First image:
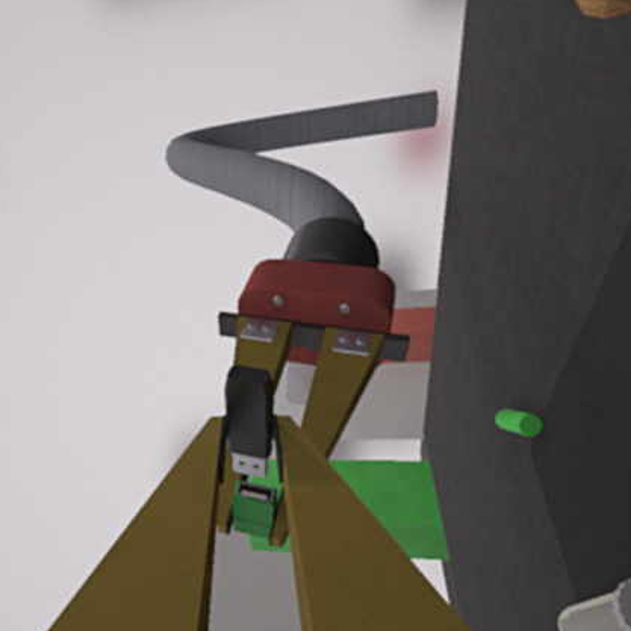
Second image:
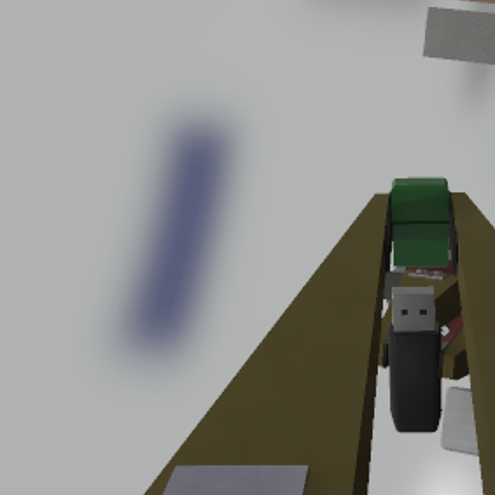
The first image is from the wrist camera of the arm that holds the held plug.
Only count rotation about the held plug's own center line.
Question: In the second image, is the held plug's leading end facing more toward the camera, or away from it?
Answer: toward

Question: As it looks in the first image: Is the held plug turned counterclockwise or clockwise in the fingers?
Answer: clockwise

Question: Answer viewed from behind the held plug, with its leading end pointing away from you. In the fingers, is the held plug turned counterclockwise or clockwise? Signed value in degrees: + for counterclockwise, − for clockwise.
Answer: -17

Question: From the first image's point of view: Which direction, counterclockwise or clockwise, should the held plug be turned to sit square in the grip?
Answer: counterclockwise

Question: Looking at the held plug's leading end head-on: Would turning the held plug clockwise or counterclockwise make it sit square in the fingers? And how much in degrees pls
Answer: 17° clockwise
